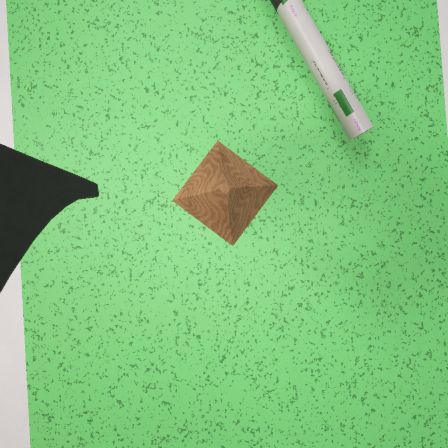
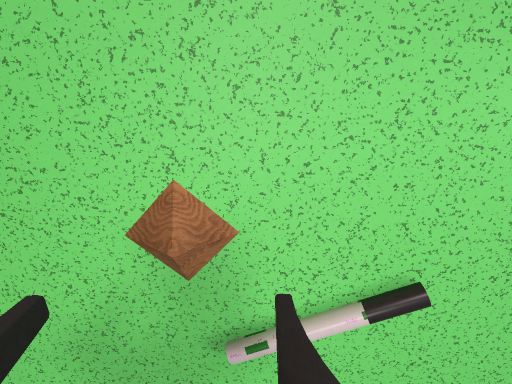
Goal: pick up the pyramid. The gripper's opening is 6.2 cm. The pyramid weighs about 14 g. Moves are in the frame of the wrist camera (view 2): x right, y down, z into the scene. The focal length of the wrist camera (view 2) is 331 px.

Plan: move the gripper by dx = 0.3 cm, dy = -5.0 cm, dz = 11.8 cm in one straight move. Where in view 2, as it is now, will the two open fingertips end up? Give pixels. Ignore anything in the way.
[169, 160] and [268, 159]

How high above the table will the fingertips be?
-1.5 cm

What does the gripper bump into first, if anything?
The table

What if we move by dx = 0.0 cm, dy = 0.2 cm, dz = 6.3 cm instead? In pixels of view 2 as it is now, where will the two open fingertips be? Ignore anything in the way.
[133, 262] and [267, 261]

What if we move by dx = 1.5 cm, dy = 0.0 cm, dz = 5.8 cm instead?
[161, 260] and [300, 259]
